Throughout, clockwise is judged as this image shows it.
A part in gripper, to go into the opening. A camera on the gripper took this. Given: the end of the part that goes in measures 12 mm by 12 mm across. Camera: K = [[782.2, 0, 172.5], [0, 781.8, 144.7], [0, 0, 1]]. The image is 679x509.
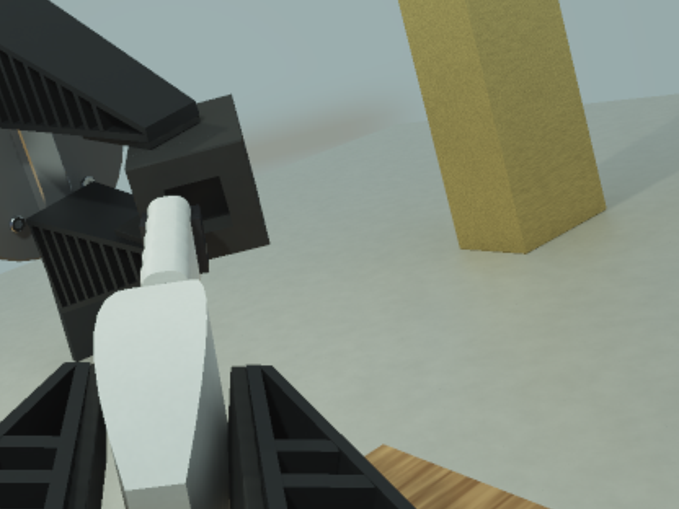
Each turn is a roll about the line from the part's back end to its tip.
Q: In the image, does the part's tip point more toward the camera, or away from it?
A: away
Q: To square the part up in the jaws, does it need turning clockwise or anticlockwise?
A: clockwise
